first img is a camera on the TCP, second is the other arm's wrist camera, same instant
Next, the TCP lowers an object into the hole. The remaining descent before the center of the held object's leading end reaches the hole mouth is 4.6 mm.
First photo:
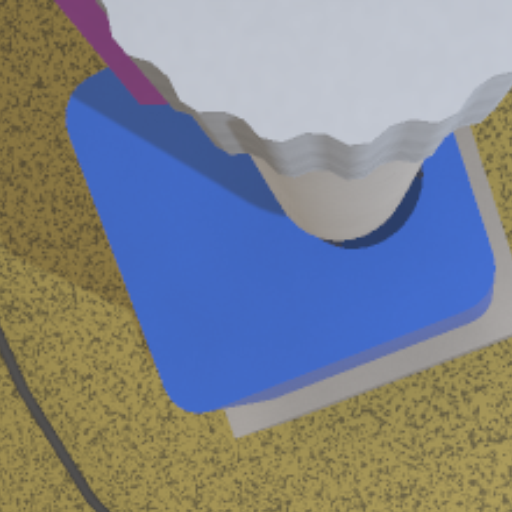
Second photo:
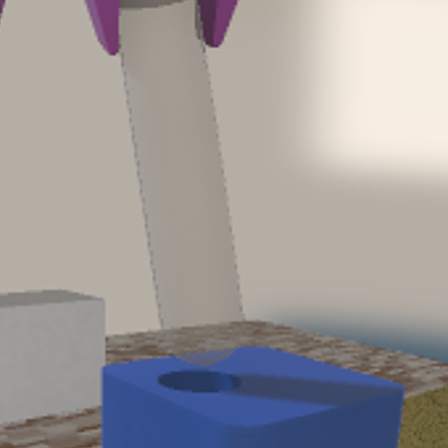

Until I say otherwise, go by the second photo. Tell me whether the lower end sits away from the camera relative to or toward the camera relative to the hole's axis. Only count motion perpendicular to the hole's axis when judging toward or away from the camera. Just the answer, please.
Away
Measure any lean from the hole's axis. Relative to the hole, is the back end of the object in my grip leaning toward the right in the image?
No
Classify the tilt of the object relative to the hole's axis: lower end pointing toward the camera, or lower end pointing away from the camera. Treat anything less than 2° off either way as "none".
none
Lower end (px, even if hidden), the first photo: (340, 177)
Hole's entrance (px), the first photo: (356, 179)
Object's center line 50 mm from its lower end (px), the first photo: (339, 113)
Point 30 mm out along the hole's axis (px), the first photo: (325, 137)
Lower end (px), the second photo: (207, 363)
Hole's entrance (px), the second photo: (200, 380)
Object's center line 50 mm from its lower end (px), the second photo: (180, 174)
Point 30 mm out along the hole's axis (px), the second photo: (204, 267)
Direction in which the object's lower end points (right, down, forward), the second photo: [0.14, 0.96, 0.22]
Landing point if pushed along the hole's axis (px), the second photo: (207, 380)
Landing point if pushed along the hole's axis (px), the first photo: (344, 182)
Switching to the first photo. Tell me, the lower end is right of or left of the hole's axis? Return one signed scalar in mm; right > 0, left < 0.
-2.0
